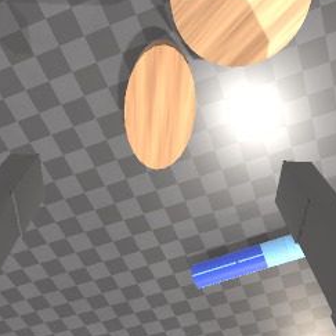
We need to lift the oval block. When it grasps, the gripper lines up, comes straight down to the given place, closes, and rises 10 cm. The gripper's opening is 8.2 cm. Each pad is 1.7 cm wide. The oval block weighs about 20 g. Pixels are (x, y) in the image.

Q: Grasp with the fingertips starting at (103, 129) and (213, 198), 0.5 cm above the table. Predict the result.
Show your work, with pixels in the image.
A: Way in: clear.
The fingers overlap it by 1.2 cm from their tips.
They only catch its edge, so the first finger pushes it aside.
Answer: A finger catches its edge, and pushes it aside.
